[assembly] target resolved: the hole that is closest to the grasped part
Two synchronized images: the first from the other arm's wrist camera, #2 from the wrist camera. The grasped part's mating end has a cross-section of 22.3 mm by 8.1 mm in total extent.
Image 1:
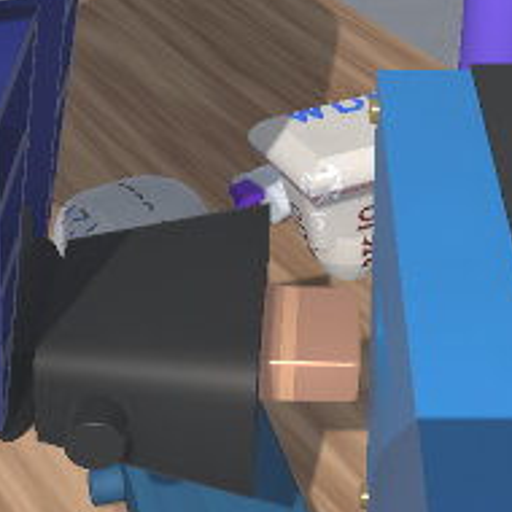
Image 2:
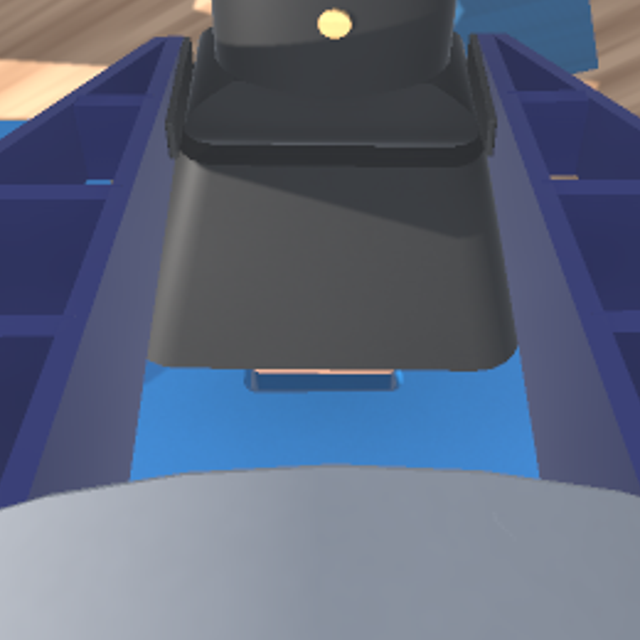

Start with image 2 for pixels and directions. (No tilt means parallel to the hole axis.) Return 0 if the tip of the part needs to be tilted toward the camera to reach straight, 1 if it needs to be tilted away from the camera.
0
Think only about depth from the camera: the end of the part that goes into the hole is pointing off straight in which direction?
Away from the camera
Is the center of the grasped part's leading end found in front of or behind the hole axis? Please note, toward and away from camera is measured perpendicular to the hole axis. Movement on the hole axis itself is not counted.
in front
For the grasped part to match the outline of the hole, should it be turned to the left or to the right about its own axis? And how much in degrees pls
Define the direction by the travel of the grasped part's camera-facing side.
0°
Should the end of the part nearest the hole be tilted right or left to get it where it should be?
right
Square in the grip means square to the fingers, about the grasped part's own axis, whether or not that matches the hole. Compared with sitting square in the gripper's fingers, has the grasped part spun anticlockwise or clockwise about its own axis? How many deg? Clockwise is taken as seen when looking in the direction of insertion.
0°
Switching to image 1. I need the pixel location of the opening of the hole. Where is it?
(382, 349)
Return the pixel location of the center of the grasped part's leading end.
(357, 343)
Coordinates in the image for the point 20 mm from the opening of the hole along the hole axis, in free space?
(264, 352)
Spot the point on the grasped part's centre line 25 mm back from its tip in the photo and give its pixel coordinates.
(209, 339)
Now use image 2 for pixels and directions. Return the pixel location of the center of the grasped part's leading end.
(324, 352)
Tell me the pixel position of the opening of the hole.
(323, 362)
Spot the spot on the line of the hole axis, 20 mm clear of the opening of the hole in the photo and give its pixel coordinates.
(321, 280)
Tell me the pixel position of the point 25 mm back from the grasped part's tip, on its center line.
(327, 248)
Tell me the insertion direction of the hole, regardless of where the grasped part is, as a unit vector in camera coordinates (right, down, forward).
[0.01, 0.79, 0.61]
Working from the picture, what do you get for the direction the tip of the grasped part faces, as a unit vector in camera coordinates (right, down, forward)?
[-0.01, 0.77, 0.64]
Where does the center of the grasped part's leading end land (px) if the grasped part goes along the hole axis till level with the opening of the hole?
(324, 368)
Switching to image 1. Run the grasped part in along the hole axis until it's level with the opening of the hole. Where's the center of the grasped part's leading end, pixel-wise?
(382, 343)
